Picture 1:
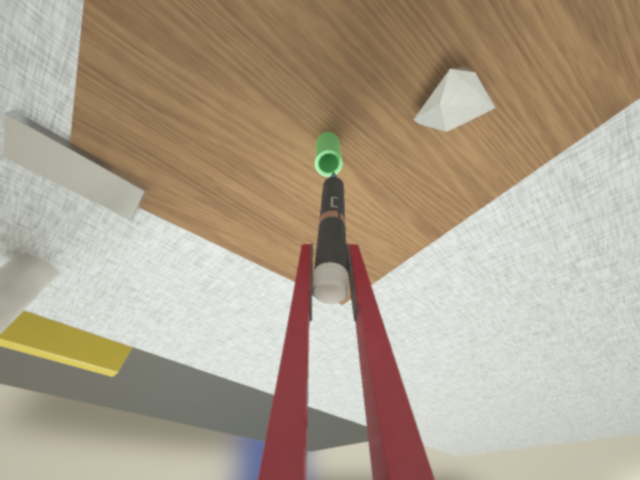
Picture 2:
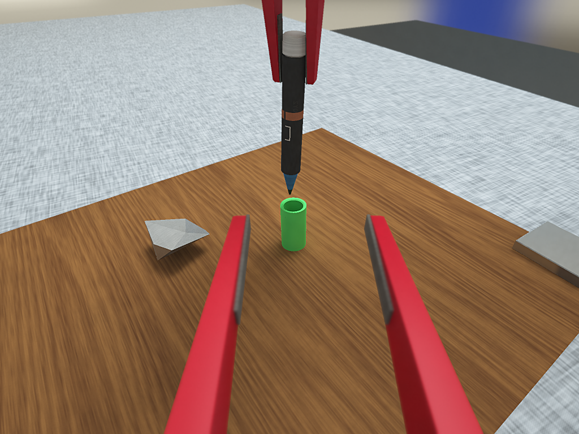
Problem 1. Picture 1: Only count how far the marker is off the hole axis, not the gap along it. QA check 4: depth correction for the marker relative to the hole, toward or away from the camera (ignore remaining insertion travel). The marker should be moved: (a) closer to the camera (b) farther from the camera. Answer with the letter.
a

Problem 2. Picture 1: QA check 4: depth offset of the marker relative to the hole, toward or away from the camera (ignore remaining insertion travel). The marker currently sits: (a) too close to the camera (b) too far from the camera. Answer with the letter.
b

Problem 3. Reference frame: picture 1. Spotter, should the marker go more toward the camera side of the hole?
Yes

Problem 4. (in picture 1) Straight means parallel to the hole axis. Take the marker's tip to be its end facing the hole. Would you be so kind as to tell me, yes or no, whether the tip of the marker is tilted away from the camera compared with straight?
Yes

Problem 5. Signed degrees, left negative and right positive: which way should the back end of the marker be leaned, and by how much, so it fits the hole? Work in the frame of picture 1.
+3°

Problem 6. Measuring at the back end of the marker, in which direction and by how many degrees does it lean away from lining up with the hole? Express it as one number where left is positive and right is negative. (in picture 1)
+3°

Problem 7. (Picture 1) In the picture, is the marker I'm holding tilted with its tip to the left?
No

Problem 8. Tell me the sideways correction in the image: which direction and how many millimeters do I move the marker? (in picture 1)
Left, 3 mm
